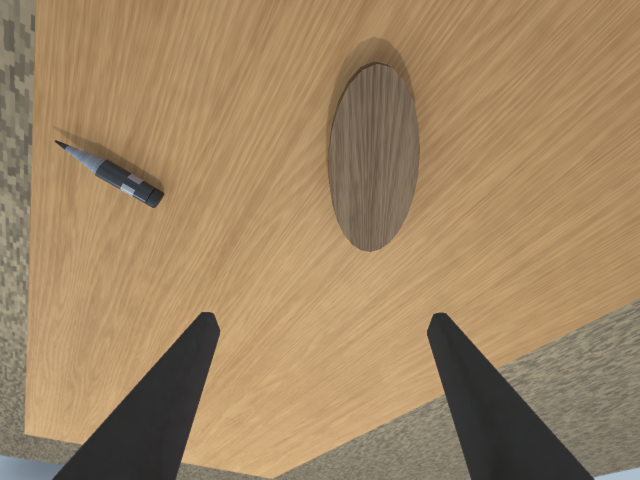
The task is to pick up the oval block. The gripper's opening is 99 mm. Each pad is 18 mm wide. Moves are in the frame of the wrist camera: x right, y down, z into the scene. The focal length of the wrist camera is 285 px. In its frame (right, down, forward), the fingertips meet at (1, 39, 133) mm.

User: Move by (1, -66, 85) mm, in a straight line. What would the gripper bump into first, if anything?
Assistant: Nothing

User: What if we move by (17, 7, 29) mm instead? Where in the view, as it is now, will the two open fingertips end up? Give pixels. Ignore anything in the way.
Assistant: (266, 320) and (440, 320)

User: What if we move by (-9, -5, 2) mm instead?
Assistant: (199, 311) and (408, 312)

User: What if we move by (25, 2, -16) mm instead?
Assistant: (263, 338) and (505, 339)

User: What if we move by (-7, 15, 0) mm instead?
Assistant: (201, 354) and (413, 355)

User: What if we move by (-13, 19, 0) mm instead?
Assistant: (190, 363) and (402, 364)

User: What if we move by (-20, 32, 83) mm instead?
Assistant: (229, 333) and (360, 333)

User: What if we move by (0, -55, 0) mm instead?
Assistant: (217, 205) and (429, 205)
